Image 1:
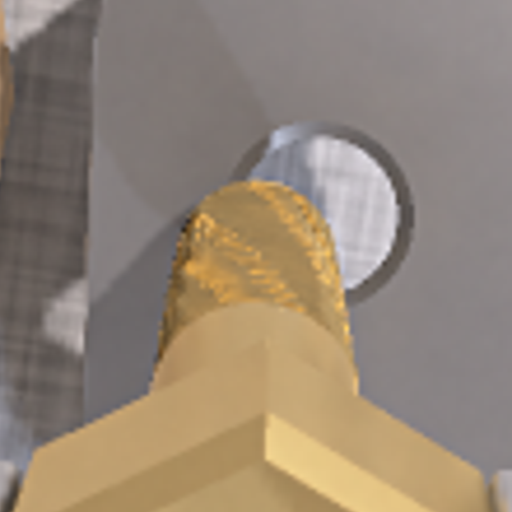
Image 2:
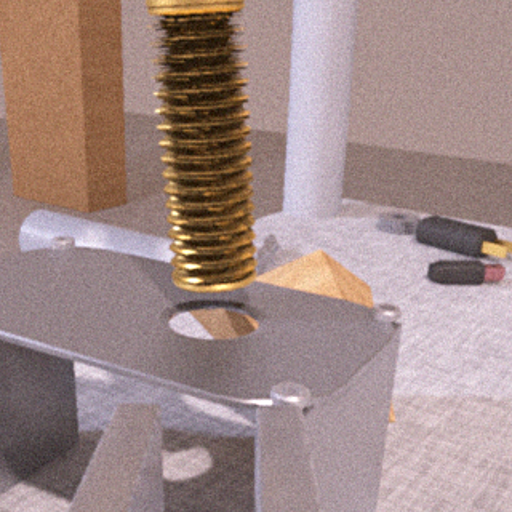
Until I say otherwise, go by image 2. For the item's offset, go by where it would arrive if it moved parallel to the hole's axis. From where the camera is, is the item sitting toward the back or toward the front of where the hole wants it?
back

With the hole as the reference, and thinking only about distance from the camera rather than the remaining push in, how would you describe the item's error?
Further from the camera than the target

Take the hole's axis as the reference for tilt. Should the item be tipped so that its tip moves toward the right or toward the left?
Its tip should move toward the left.

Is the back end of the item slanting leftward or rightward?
It slants leftward.

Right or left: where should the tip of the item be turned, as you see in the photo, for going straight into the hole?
left
